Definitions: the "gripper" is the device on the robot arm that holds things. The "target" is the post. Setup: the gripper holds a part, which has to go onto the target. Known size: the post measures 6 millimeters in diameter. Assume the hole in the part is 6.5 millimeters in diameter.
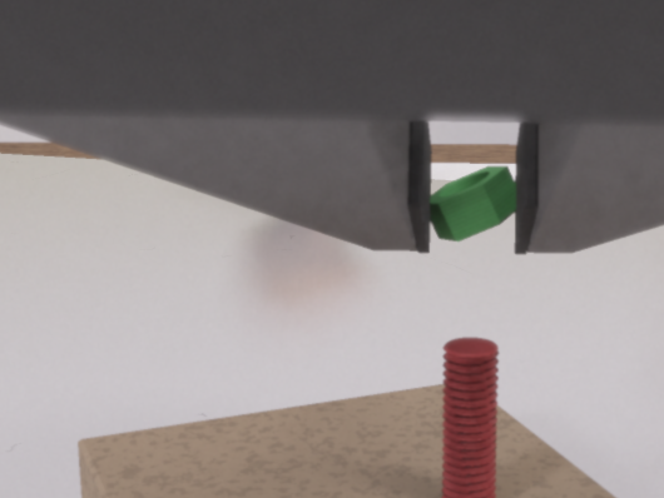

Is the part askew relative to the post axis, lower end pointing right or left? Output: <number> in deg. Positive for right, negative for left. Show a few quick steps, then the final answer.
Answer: Lower end at [482, 222]
10 mm back along its center line: [446, 146]
If it were straight, that would be at [483, 138]
The difference has a component of 37.0 px left
At about 8.67 px/mm, that's 37.0 / 8.67 = 4.3 mm
Its tail end leans asin(4.3 / 10) = 25° that way, so its lower end points right
Answer: 25

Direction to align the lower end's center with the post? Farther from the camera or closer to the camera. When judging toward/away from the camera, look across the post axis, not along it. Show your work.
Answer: Lower end at [482, 222], post at [471, 345]
Gap along the axis ≈ 8.7 mm
Pushed straight on, it lands at [481, 294]
Its miss has a component of 51.4 px farther from the camera
Scale that way ≈ 2.76 px/mm
Offset = 51.4 / 2.76 = 18.6 mm
Answer: Closer

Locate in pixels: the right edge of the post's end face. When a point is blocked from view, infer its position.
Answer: [498, 345]

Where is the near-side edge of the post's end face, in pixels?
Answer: [470, 354]

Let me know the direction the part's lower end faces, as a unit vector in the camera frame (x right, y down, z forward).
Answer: [0.41, 0.88, 0.23]

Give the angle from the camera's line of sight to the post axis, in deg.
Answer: 71
